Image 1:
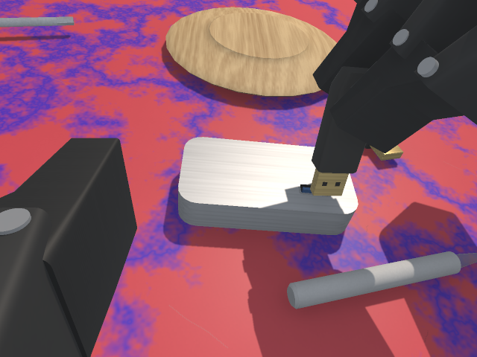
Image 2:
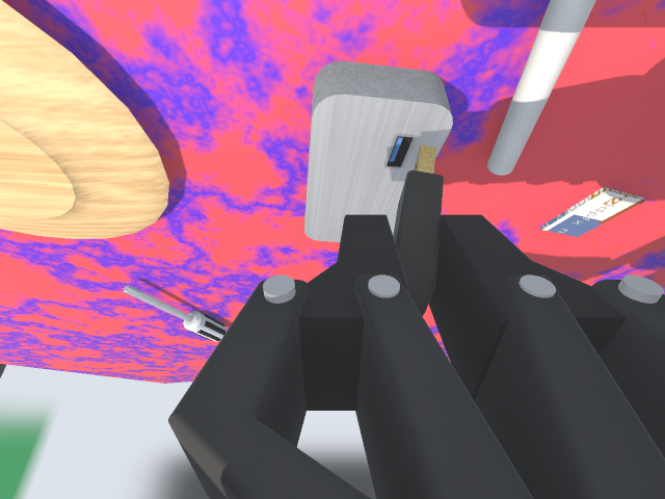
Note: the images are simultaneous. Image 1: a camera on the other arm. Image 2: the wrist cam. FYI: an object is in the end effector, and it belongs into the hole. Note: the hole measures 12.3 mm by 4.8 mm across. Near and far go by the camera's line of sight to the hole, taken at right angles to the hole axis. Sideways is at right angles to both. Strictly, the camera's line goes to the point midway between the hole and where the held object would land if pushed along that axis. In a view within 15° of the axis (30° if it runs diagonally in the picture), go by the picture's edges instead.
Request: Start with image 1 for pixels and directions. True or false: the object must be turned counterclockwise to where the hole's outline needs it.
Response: False
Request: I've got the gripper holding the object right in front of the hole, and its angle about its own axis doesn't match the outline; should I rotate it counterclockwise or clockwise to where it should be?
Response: Rotate it 7° clockwise.
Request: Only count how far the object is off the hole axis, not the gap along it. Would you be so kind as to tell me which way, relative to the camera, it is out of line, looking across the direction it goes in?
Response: Toward the camera
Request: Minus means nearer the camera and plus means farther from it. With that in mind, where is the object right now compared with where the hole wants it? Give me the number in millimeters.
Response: -5 mm
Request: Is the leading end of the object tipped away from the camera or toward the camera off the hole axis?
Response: toward
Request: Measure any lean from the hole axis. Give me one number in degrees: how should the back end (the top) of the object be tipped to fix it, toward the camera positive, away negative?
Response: +12°
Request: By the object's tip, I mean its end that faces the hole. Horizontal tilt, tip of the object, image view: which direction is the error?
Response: Right
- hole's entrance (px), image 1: [314, 189]
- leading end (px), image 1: [325, 192]
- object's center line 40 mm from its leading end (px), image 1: [354, 96]
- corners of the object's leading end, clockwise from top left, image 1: [309, 189], [337, 189], [341, 196], [313, 195]
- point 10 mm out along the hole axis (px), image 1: [321, 172]
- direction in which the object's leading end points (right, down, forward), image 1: [-0.12, 0.84, 0.53]
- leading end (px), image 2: [423, 161]
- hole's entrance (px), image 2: [399, 152]
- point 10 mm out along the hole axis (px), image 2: [402, 177]
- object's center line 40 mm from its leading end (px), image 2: [408, 279]
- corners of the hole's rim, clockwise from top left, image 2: [397, 135], [413, 137], [400, 167], [386, 166]
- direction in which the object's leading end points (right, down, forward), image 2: [0.23, -0.83, 0.50]
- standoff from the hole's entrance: 5 mm
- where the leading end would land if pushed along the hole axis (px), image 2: [421, 149]
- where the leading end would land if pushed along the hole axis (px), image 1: [322, 201]
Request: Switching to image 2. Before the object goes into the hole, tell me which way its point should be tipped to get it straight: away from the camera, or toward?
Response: Toward
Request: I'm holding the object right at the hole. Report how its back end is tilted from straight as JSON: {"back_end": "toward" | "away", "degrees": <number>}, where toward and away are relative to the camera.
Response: {"back_end": "toward", "degrees": 6}
